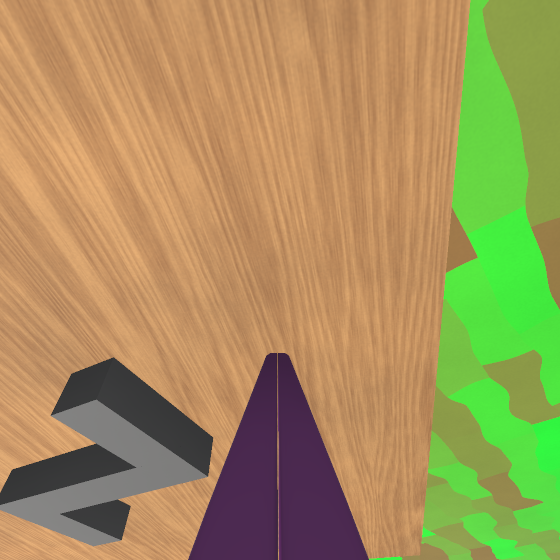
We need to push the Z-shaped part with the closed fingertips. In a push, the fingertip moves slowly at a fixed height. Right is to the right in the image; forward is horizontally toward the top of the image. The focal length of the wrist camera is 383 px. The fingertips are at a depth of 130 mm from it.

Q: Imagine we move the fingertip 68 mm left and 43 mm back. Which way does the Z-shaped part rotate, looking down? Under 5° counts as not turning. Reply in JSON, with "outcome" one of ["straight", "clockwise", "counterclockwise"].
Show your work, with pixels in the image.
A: The push goes from (277, 356) to (110, 425).
In the image, it goes mostly left.
The center of mass is at (101, 472).
The push's line passes above the center of mass.
Pushing left, above the center of mass, turns it counterclockwise.
Answer: {"outcome": "counterclockwise"}
